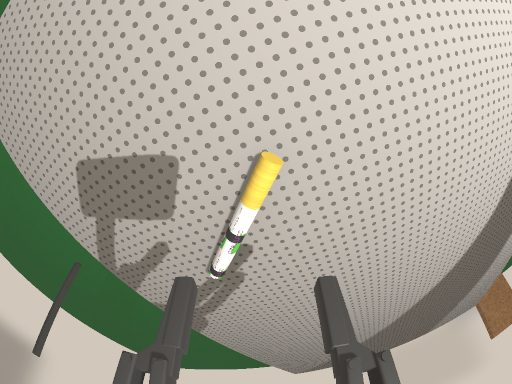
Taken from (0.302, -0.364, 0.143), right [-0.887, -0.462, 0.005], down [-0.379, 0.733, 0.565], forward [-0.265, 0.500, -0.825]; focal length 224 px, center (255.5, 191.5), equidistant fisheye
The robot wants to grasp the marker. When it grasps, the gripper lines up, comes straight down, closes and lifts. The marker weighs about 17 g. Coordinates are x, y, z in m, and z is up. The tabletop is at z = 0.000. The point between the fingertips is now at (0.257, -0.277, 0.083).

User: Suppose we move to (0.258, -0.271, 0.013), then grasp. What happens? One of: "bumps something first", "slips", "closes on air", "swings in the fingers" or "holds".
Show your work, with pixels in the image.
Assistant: Open fingertips: (209, 207) and (291, 207)
Their height above the table: 0.013 m
Way in: clear.
The fingers overlap it by 0.003 m from their tips.
They meet a corner or a slope.
That's too steep for friction to hold.
Answer: slips

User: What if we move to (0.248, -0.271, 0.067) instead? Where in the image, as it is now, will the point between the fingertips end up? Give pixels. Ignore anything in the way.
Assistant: (264, 271)

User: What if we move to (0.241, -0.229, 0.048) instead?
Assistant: (245, 280)

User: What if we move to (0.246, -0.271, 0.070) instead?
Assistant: (268, 276)

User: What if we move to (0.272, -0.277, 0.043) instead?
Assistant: (233, 222)

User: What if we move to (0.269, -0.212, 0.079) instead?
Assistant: (198, 316)

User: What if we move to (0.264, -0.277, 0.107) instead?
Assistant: (241, 328)

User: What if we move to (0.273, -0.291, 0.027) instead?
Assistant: (243, 191)

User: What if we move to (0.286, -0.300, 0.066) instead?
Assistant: (222, 212)
